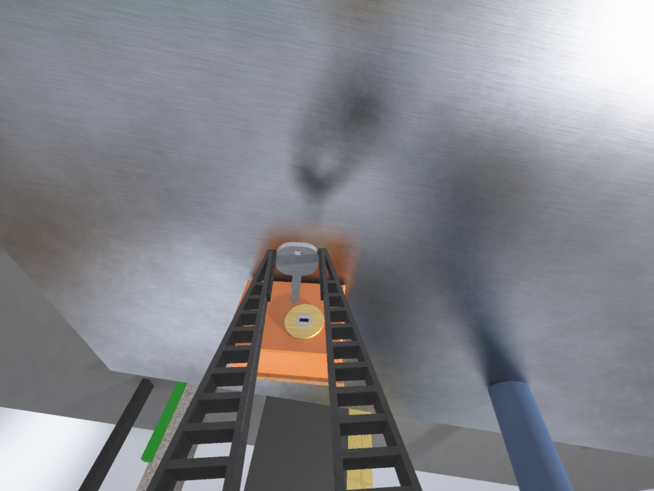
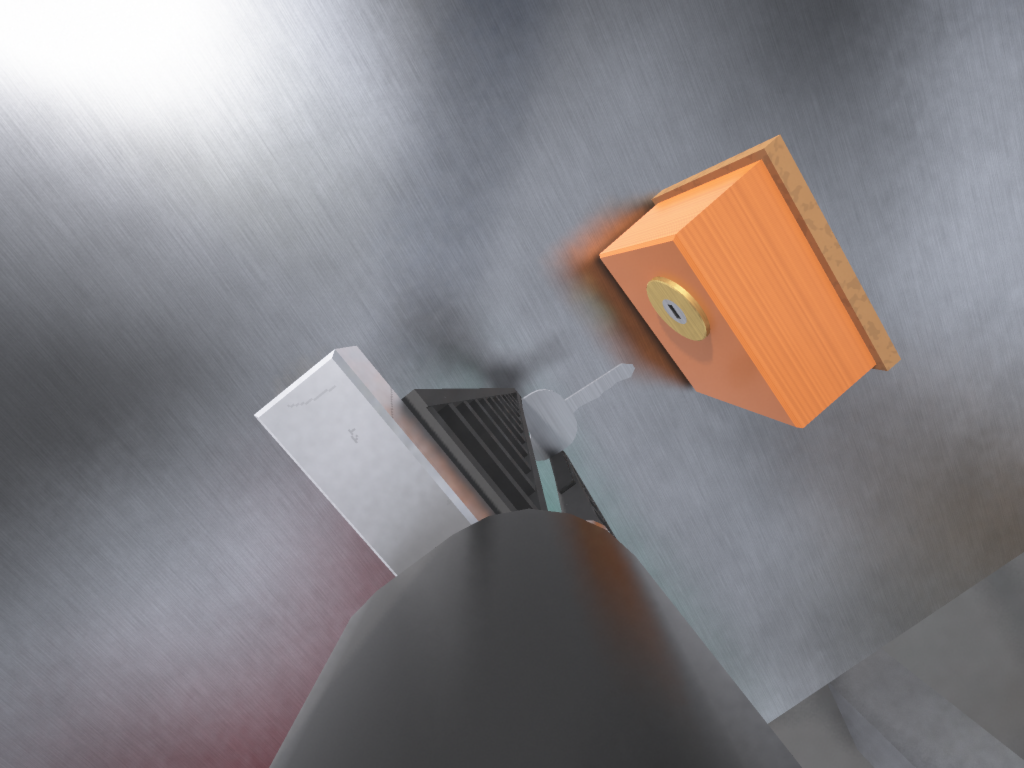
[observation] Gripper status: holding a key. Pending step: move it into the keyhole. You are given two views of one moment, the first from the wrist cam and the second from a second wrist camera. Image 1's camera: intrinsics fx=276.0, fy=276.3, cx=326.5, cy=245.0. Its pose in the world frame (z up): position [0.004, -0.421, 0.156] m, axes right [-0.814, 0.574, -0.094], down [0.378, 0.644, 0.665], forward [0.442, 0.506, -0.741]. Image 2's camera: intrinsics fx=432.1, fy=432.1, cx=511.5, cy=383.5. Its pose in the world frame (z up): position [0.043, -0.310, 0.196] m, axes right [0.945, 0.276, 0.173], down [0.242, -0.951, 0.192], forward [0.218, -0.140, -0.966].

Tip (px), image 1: (294, 301)
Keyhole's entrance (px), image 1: (304, 320)
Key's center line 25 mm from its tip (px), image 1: (295, 277)
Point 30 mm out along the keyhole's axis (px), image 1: (300, 295)
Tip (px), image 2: (632, 366)
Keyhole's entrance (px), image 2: (674, 311)
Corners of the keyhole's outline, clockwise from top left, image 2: (667, 304), (671, 304), (681, 318), (677, 318)
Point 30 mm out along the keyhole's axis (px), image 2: (615, 363)
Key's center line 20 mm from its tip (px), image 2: (588, 394)
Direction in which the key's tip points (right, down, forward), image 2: [0.84, -0.54, 0.04]
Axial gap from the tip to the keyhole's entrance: 0.0261 m
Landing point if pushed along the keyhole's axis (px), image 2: (684, 320)
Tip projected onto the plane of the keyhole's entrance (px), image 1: (297, 323)
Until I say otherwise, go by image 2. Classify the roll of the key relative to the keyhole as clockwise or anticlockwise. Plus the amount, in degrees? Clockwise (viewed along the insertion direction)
Can't tell exactly from this view: probably between 2° anticlockwise and 30° anticlockwise. I'd look again from closer, or from another side.
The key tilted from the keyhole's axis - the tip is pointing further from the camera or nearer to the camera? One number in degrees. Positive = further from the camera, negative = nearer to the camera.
+3
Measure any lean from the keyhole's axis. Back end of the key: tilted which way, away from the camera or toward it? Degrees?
Toward the camera, 3°
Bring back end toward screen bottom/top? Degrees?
Toward screen bottom, 8°
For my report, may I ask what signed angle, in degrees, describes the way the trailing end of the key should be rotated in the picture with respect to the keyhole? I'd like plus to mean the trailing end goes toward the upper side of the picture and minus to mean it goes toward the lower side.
-8°
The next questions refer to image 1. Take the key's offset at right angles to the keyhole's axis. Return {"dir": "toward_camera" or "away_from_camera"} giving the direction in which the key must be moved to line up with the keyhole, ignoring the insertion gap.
{"dir": "away_from_camera"}
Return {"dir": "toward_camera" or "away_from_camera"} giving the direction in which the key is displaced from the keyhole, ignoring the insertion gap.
{"dir": "toward_camera"}
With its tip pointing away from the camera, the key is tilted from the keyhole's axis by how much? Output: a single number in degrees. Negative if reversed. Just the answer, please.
+2
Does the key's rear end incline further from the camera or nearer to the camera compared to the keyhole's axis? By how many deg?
2° nearer
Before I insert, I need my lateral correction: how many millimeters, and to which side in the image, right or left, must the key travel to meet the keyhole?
5.0 mm, right
